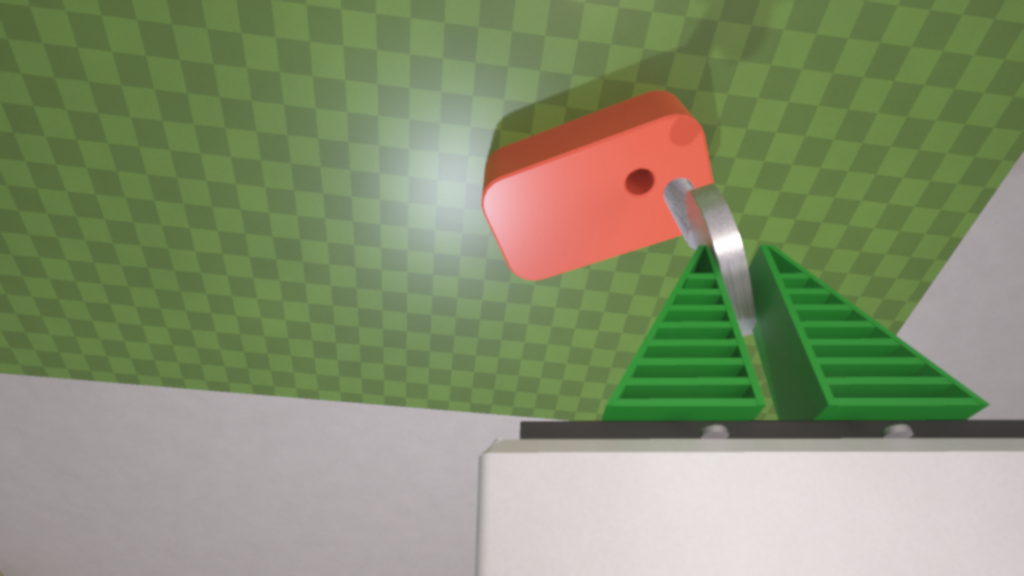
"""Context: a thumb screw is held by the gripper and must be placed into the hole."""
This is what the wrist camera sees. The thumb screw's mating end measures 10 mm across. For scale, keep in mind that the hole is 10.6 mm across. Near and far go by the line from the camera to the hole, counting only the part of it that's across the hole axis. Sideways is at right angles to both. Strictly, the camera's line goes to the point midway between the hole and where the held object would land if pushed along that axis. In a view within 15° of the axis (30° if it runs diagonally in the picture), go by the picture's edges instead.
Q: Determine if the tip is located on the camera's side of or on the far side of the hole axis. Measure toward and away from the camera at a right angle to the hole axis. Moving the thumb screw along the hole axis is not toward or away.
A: camera's side
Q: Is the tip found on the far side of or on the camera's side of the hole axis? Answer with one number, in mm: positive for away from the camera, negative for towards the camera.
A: -2.1
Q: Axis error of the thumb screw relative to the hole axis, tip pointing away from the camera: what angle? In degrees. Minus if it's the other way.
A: 0
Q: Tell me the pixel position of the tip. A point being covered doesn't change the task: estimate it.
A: [677, 191]
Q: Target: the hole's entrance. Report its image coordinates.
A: [640, 182]
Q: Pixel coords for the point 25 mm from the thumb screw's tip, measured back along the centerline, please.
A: [699, 227]
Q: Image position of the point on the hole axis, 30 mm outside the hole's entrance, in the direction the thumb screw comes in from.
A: [658, 221]
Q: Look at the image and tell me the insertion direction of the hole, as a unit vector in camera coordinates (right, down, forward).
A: [0.00, -0.58, 0.81]
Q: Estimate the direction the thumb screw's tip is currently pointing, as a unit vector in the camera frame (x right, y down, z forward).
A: [0.00, -0.58, 0.82]
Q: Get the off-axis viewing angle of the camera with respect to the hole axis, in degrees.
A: 27
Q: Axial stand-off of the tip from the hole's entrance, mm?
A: 22.3 mm
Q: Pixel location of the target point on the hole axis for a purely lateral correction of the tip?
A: [653, 210]
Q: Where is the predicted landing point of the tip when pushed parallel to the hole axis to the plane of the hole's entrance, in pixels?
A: [662, 164]
